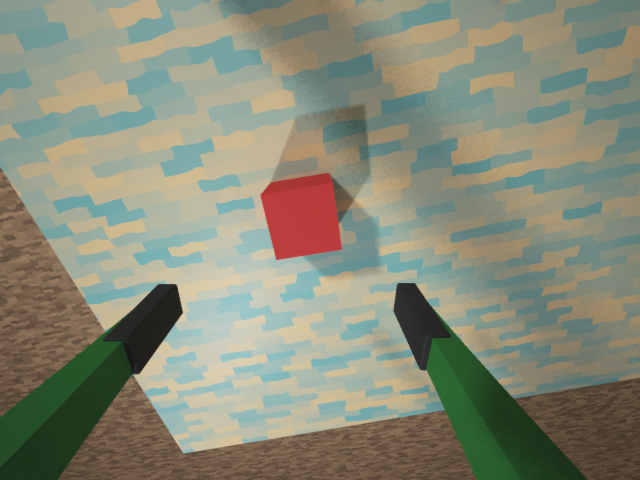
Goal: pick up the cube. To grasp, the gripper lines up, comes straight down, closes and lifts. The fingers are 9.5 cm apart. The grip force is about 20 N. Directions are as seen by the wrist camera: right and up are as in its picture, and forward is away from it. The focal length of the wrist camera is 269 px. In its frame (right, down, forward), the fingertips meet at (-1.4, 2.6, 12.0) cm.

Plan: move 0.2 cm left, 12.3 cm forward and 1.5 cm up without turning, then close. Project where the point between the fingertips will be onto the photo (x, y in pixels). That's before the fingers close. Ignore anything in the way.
(302, 252)

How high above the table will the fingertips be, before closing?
2.8 cm

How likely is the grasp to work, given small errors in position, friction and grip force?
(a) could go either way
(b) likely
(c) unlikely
c
